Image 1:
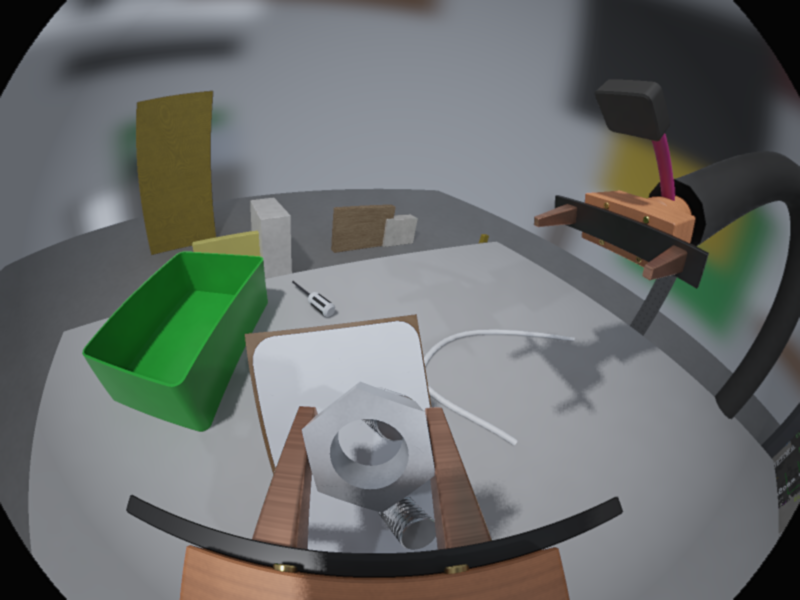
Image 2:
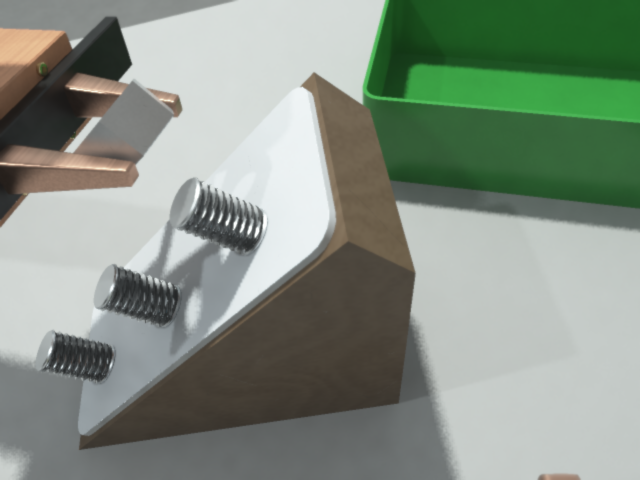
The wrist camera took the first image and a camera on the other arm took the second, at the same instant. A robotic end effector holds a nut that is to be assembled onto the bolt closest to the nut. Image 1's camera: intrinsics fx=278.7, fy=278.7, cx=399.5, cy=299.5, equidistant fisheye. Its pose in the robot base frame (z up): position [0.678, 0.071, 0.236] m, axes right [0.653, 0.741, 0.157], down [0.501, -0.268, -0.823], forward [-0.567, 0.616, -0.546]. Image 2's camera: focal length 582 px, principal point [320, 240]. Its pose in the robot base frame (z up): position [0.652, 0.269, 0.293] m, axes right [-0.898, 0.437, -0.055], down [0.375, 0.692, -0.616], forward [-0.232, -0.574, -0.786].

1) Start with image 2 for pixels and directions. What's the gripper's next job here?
Swing the nut's back end 14° toward the bottom of the picture and 12° toward the viewer, pivoting on its leading end. Shift the nut 12.0 mm toward the bottom of the picture and 11.2 mm toward the viewer. Then push it straight on.
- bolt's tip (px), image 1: [398, 418]
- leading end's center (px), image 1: [370, 437]
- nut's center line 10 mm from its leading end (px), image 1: [369, 447]
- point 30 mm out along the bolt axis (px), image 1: [437, 438]
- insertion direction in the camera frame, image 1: [-0.38, 0.18, 0.91]
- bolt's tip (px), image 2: [182, 202]
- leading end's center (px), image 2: [144, 147]
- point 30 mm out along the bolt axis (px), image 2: [101, 167]
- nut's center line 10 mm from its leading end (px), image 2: [120, 129]
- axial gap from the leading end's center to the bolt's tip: 16.5 mm
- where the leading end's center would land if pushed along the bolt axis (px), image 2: [185, 167]
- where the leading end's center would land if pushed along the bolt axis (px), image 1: [357, 424]
